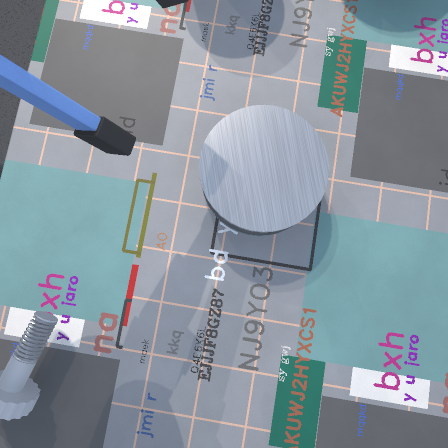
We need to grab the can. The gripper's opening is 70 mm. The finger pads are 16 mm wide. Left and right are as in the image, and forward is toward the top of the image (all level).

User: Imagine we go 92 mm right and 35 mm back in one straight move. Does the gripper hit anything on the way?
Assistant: No.
